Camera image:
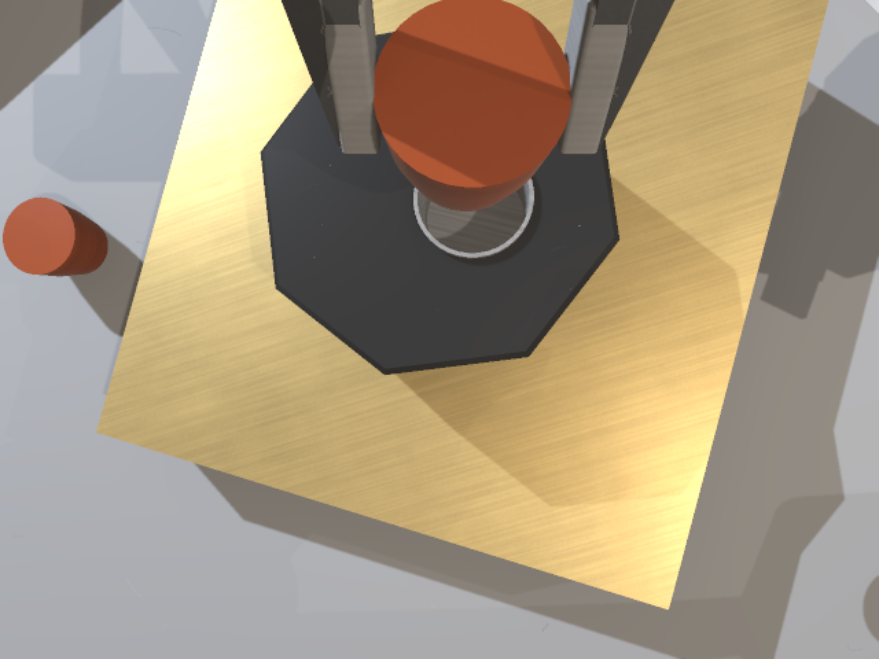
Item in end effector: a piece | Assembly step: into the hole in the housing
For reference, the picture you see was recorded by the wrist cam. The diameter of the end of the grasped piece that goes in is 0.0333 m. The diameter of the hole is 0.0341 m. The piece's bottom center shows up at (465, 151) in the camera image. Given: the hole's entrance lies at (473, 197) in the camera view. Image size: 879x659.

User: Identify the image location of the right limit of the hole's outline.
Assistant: (529, 189)
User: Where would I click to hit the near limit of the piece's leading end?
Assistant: (472, 210)
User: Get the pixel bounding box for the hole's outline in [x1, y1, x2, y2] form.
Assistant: [417, 142, 529, 252]
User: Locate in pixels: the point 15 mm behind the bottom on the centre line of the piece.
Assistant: (468, 120)
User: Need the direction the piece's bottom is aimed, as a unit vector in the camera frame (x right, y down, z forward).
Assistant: [0.00, 0.08, 1.00]
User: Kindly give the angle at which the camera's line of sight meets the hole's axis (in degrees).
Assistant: 16
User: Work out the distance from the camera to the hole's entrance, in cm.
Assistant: 17.0 cm
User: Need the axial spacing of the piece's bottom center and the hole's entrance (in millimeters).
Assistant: 43
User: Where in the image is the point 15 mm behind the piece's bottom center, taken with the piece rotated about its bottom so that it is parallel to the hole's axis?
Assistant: (461, 123)
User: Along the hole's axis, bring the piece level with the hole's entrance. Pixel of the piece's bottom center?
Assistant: (471, 203)
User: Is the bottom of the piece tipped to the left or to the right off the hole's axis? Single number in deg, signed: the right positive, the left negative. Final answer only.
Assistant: -6
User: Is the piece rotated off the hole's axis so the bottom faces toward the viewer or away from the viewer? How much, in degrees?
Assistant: 2 deg toward
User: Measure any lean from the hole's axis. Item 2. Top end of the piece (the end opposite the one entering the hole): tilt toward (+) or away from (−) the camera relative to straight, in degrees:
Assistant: -2°
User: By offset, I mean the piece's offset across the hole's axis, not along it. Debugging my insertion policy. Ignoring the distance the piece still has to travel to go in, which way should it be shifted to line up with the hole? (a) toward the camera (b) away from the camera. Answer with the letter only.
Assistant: b
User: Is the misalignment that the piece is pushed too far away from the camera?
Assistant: No
